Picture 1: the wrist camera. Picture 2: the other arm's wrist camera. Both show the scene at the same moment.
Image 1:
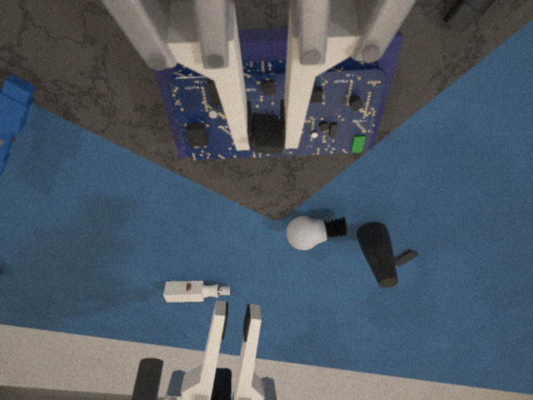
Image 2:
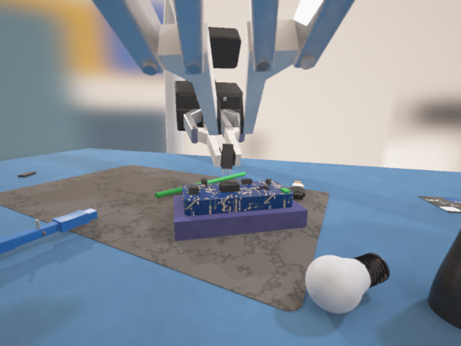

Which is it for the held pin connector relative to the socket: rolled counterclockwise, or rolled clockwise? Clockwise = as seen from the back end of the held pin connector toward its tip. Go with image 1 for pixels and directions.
clockwise

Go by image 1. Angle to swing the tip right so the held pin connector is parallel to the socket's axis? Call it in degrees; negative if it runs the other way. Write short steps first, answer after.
Tip at (263, 110)
30 mm back along its center line: (268, 148)
If it were straight, that would be at (265, 150)
The difference has a component of 3.0 px right
At about 2.58 px/mm, that's 3.0 / 2.58 = 1.2 mm
Its back end leans asin(1.2 / 30) = 2° that way, so its tip points left
So: 2

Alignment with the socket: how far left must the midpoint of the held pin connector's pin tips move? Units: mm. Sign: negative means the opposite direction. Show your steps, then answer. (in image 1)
Tip at (263, 110), socket at (262, 136)
Gap along the axis ≈ 3.9 mm
Pushed straight in, it lands at (263, 105)
Its miss has a component of 2.8 px right
Scale that way ≈ 2.07 px/mm
Offset = 2.8 / 2.07 = 1.4 mm
So: 1.4

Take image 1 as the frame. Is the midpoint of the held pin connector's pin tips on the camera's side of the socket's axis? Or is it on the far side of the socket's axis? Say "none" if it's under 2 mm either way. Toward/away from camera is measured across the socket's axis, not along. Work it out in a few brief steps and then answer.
Image 1: tip at (263, 110), socket at (262, 136)
Image 2: tip at (226, 174), socket at (229, 183)
Let g be the gap along the axis, d the offset away from image 1's camera, and s the offset to the right in image 1
s ≈ 1.3 mm
In image 1 it looks -11.7 mm out along the axis: 0.57 g + 0.82 d - 0.01 s = -11.7
In image 2 it looks 8.4 mm out along the axis: 0.96 g - 0.27 d + 0.07 s = 8.4
Solving: g = 3.9 mm, d = -17.0 mm
So: camera's side

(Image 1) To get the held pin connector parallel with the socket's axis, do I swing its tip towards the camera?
yes

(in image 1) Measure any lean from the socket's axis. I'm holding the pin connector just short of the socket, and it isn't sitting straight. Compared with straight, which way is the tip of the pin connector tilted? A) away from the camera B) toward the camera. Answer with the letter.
A

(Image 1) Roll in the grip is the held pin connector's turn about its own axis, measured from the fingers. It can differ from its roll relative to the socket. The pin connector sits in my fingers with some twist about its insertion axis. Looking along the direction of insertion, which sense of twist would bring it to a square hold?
Counterclockwise

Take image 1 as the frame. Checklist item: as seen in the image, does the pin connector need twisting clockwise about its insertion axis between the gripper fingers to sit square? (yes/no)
No
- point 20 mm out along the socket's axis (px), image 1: (263, 161)
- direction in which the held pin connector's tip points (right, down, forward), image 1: [-0.07, -0.70, 0.71]
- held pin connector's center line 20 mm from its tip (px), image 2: (227, 155)
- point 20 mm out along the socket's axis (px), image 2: (229, 162)
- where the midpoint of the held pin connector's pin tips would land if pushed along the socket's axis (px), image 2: (226, 178)

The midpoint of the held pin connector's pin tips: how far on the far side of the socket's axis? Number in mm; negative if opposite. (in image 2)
16.8

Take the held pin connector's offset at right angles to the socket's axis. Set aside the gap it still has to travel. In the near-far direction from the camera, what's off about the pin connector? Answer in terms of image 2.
It's too far from the camera.
